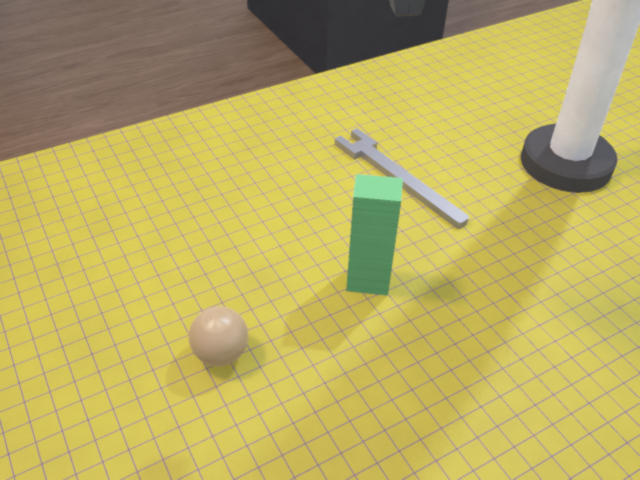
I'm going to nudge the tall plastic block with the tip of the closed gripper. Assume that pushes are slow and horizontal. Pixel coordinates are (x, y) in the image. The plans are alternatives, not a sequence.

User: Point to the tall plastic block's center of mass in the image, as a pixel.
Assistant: (372, 237)

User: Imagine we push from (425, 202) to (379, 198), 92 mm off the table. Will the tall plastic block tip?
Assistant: Yes.

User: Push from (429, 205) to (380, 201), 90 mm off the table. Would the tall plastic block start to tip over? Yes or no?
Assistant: Yes
